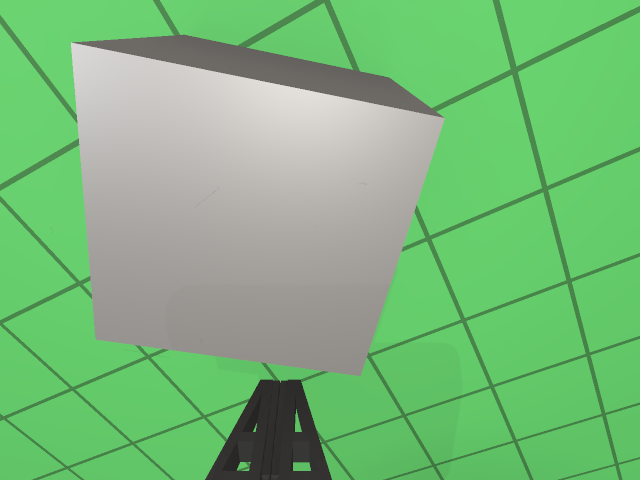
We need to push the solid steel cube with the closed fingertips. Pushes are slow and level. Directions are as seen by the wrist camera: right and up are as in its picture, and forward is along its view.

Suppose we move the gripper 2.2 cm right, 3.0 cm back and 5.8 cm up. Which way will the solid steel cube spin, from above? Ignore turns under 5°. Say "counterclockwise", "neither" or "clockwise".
counterclockwise

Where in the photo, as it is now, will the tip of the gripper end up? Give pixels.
(368, 172)

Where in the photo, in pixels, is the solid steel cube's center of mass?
(264, 189)

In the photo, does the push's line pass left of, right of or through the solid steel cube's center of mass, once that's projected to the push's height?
Right of it
